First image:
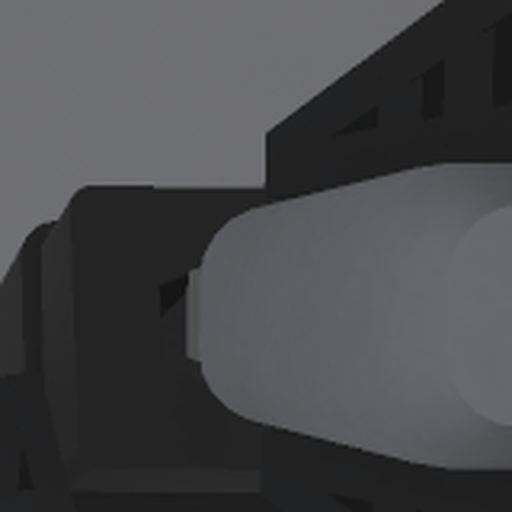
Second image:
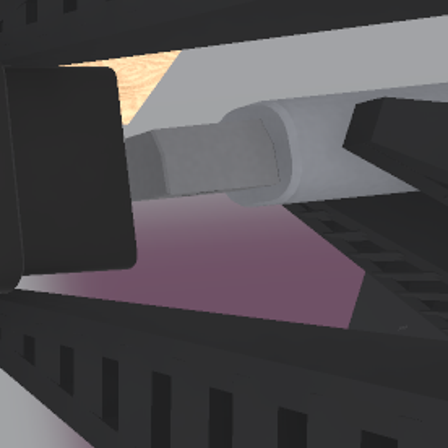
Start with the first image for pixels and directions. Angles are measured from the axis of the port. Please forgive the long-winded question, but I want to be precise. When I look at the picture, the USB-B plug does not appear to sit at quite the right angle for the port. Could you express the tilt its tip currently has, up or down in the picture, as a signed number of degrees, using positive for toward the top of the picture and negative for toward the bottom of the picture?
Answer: +13.8°

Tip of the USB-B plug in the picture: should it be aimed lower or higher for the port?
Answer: lower

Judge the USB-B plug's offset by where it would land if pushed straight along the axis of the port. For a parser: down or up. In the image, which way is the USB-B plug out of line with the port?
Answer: down

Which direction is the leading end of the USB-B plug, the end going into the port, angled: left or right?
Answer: right

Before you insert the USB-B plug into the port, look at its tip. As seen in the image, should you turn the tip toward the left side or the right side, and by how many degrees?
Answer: The left side, 2.4 degrees

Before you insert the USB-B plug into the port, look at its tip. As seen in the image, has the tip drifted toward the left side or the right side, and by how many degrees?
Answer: The right side, 2.4 degrees

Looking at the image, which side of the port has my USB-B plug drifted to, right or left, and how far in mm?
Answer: Left, 1 mm

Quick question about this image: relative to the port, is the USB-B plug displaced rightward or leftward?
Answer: It's displaced leftward.

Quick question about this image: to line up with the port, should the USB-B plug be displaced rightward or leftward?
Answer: It should be displaced rightward.
